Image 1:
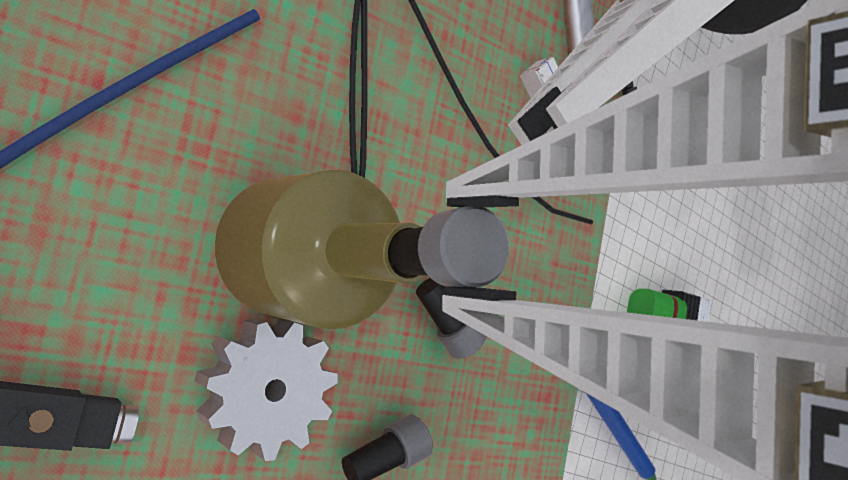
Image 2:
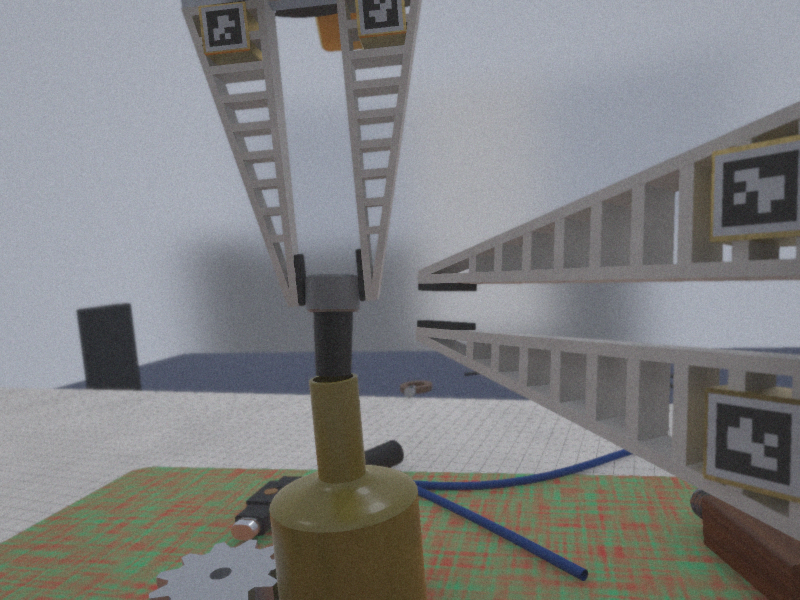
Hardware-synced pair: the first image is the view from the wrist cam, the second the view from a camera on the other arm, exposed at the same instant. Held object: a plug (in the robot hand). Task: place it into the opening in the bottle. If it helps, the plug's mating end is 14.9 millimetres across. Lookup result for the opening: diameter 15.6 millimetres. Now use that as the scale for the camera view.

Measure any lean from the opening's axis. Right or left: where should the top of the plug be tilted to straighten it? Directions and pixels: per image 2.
left
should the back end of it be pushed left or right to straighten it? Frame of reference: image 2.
left
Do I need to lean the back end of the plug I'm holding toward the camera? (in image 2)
Yes.
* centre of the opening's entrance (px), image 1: (409, 253)
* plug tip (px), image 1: (410, 252)
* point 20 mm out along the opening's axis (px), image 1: (448, 254)
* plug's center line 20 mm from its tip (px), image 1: (443, 249)
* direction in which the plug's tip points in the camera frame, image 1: [-0.47, 0.06, 0.88]
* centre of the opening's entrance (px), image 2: (333, 377)
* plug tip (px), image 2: (333, 374)
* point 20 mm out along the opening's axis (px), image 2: (328, 325)
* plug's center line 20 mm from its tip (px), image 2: (333, 322)
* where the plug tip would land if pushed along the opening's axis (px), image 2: (333, 377)
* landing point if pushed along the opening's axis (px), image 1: (408, 252)
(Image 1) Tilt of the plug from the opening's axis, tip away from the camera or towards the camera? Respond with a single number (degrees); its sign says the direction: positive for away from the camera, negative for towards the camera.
7
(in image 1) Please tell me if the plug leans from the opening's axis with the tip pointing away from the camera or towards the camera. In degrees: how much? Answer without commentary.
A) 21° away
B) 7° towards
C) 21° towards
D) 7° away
D
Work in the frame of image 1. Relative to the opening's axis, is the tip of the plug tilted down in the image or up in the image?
down
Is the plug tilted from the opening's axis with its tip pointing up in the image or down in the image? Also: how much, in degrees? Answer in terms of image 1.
4° down
